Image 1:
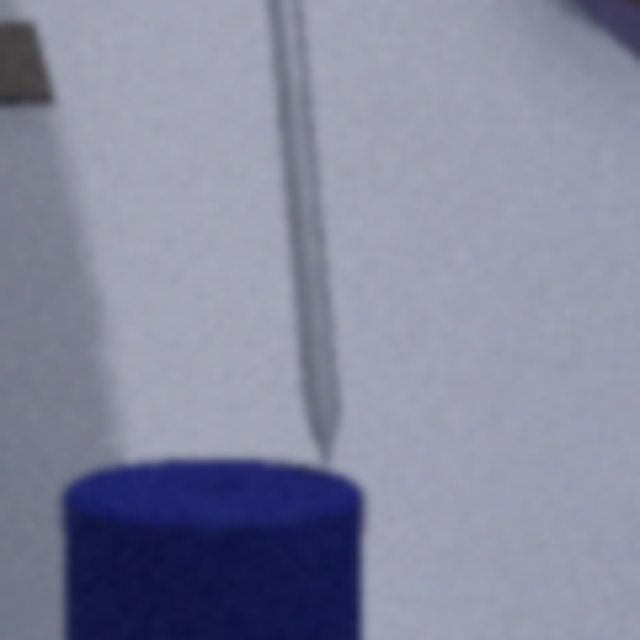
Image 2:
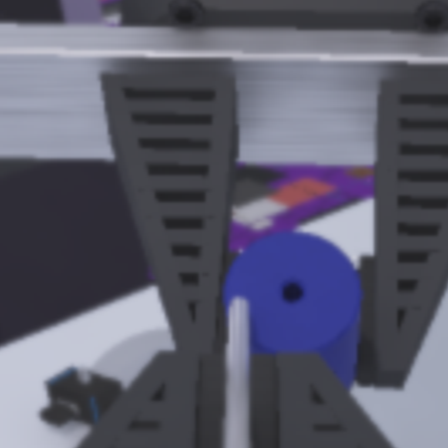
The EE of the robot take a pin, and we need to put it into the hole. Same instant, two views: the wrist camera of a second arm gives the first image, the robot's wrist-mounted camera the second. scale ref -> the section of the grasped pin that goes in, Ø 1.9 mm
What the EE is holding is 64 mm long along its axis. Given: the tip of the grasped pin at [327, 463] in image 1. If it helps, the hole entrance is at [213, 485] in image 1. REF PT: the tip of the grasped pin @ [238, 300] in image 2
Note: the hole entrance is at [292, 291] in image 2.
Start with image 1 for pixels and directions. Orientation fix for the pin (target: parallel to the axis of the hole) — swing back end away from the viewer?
No
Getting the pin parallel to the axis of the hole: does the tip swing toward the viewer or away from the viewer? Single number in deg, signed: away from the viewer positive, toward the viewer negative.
34
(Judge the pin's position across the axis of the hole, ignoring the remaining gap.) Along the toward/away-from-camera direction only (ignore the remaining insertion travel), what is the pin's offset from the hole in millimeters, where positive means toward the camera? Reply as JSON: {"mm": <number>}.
{"mm": -1.9}
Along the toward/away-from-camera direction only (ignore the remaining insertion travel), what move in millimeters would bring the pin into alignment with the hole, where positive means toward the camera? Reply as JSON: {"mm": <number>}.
{"mm": 1.9}
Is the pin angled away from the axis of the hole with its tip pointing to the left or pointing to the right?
Right
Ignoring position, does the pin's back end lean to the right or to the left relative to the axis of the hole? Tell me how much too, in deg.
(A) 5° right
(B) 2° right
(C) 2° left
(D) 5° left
D
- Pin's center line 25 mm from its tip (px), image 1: [288, 42]
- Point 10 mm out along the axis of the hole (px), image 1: [213, 286]
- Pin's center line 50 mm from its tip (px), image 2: [237, 428]
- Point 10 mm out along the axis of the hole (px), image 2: [291, 253]
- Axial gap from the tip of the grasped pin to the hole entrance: 0.8 mm
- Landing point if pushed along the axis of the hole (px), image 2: [239, 303]
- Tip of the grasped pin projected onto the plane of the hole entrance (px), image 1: [327, 478]
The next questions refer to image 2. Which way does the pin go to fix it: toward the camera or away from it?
Away from the camera, 1.0 mm.
